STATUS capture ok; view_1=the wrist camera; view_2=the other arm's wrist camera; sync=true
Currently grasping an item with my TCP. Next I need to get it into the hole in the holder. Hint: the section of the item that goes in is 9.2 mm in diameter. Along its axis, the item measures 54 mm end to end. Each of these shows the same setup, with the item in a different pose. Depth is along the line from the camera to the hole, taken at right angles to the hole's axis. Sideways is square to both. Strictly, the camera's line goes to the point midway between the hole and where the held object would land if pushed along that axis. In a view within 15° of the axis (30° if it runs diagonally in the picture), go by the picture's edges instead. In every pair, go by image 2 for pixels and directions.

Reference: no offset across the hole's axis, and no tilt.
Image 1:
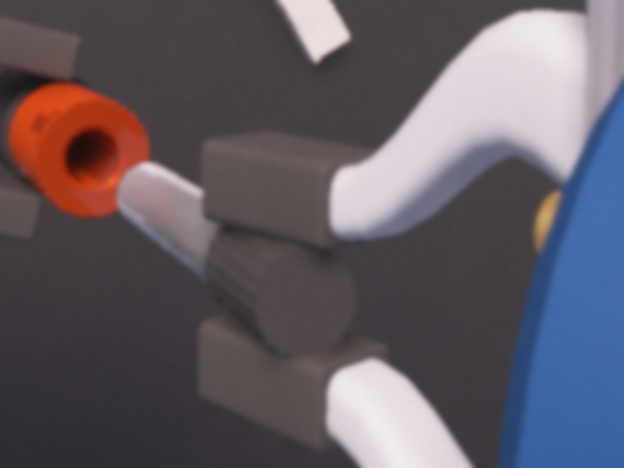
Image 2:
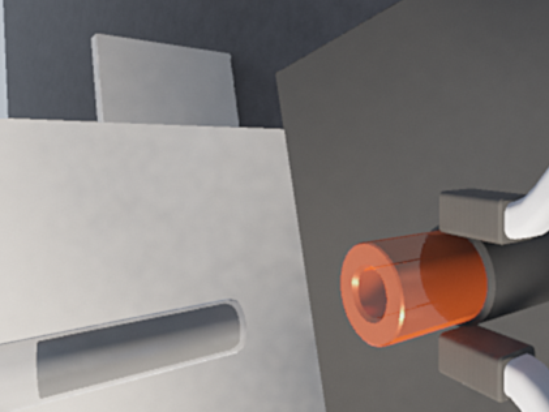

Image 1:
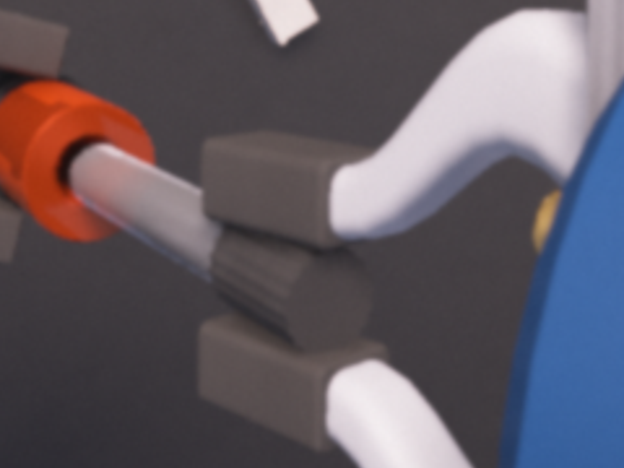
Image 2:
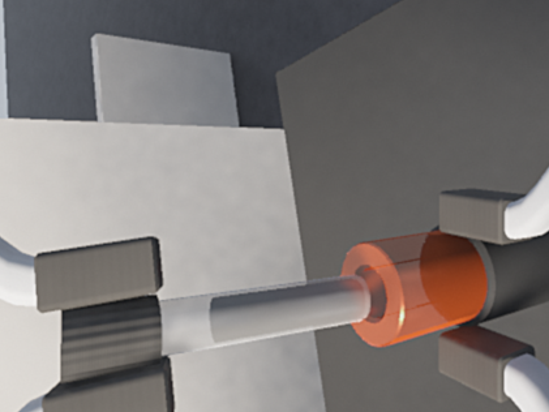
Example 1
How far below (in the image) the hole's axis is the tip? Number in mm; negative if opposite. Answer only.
0.2
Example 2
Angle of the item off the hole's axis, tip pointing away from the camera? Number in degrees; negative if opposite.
-7.1
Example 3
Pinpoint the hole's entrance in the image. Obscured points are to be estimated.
(368, 293)
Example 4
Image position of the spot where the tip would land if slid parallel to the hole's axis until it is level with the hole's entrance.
(368, 294)

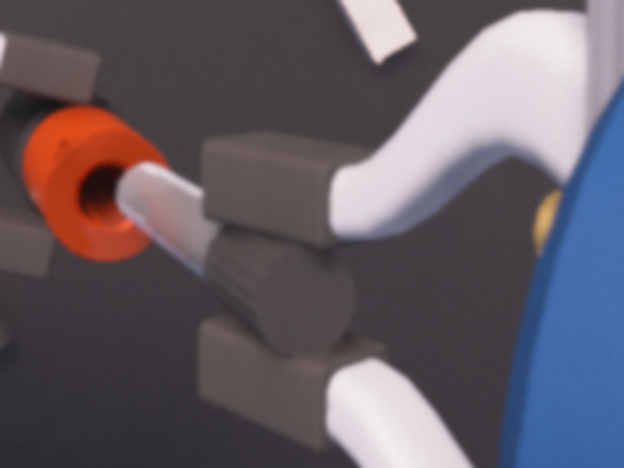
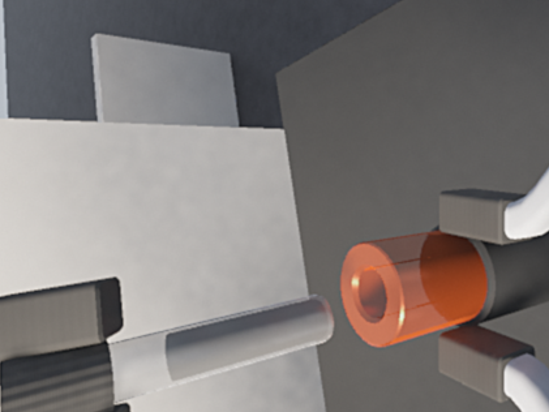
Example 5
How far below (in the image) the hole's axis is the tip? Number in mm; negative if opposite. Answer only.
2.3
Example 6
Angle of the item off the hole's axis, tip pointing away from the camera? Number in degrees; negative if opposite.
-3.9
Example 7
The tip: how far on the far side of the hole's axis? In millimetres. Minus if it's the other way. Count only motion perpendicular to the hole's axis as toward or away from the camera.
3.6
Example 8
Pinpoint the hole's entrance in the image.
(368, 293)
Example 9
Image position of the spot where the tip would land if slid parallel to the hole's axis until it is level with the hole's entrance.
(361, 307)

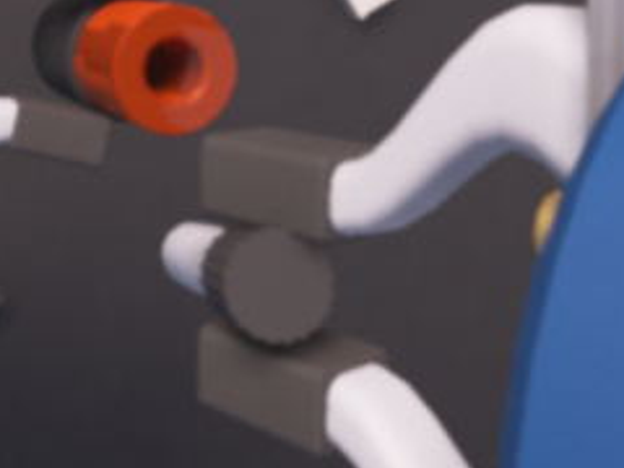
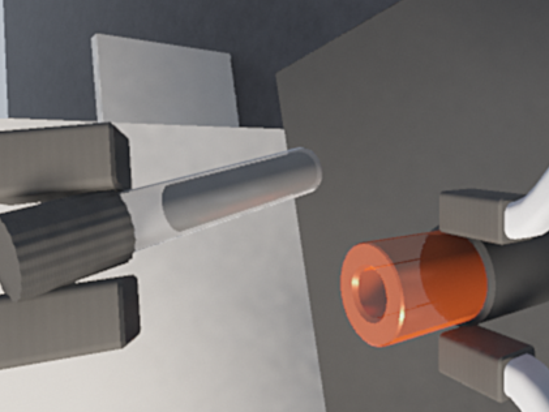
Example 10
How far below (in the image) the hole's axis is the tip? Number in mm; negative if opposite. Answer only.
-26.7
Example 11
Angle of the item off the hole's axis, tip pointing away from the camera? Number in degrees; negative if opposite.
11.1
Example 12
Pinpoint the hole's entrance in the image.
(368, 293)
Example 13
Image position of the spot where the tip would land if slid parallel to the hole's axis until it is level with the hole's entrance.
(354, 166)

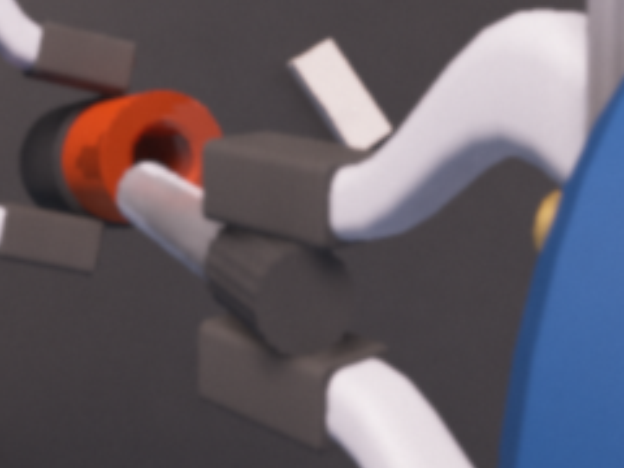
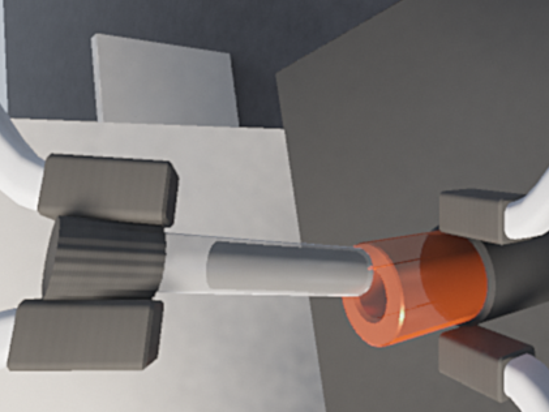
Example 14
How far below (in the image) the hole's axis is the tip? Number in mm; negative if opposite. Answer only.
-4.5
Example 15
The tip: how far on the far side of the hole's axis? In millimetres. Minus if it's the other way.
-5.9
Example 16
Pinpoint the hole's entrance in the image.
(368, 293)
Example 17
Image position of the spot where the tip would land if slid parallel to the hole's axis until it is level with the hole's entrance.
(380, 267)

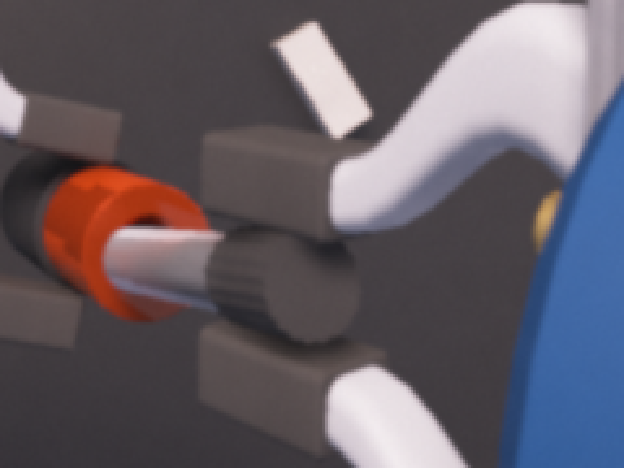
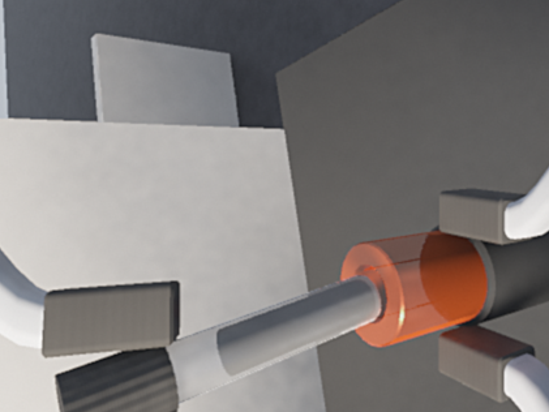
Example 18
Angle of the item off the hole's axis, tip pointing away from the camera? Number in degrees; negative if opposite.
-3.1
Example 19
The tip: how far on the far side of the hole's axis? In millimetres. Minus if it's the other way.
-4.2
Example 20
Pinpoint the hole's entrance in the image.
(368, 293)
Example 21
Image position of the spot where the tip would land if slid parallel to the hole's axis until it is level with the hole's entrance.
(381, 293)
